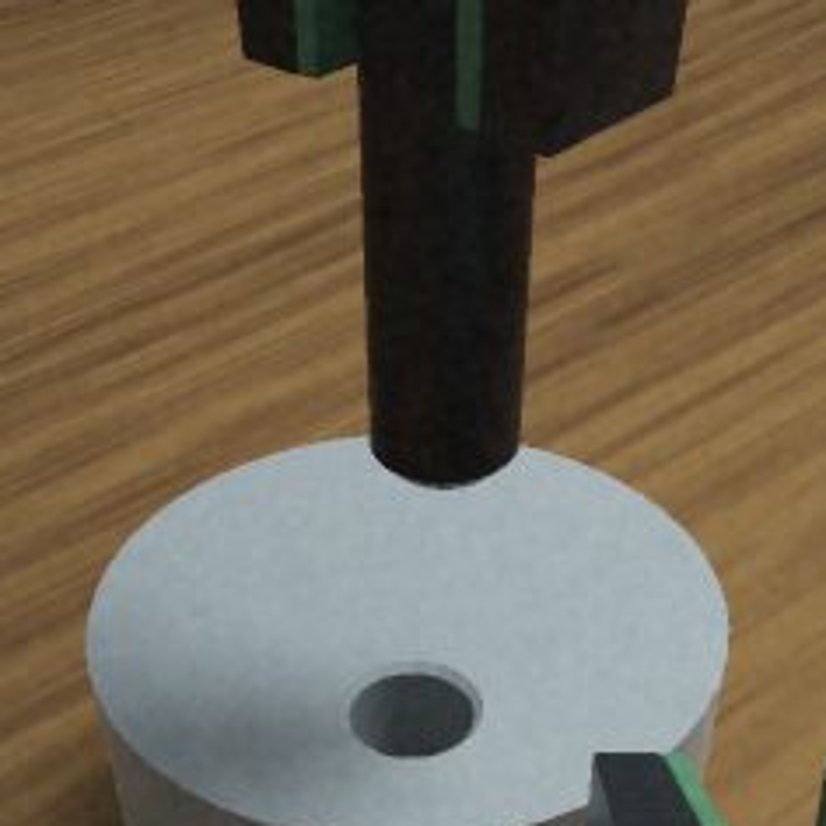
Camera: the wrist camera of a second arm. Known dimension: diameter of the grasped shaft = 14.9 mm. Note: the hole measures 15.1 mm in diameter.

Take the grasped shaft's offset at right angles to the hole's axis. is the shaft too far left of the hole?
no
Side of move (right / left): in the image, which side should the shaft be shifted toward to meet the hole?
Left
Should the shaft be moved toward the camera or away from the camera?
away from the camera
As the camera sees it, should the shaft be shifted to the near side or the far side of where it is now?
the far side
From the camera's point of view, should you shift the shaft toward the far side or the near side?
The far side
